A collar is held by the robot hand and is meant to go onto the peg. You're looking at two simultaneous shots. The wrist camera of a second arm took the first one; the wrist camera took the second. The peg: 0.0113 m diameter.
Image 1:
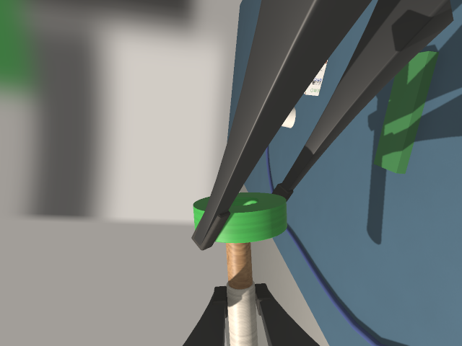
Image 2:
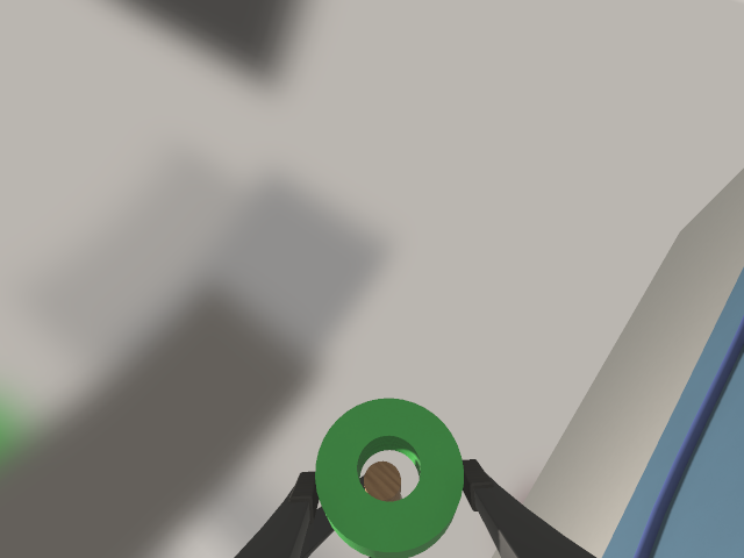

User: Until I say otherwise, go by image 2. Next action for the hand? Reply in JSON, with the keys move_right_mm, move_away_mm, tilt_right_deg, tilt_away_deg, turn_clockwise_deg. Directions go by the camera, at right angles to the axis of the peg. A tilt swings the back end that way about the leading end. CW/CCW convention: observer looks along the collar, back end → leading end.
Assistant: {"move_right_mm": -2.1, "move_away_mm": 0.2, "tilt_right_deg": 0, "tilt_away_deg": 0, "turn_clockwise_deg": 0}
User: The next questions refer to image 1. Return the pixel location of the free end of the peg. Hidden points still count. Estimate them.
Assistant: (237, 228)
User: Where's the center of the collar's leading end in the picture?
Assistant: (240, 226)
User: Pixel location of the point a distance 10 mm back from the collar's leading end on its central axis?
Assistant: (239, 205)
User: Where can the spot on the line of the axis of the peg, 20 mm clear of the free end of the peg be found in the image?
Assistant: (234, 185)
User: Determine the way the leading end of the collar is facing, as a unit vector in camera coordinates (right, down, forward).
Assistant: [0.06, 0.99, 0.11]
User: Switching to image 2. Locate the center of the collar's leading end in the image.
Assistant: (389, 480)
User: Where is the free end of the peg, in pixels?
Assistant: (382, 480)
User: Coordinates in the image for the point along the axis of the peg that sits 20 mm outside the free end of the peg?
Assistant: (380, 457)
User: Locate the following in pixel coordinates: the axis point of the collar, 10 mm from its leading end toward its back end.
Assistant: (389, 469)
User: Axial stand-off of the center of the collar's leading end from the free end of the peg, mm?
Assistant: 0.4 mm
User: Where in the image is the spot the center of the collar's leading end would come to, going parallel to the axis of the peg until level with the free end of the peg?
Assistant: (389, 480)
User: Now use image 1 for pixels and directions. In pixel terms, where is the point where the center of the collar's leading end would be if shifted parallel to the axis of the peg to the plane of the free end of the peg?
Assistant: (240, 227)
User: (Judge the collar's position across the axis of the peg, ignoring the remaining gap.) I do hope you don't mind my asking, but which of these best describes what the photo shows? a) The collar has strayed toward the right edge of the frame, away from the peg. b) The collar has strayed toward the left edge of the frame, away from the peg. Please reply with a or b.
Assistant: a
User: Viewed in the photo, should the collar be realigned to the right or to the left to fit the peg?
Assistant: Left
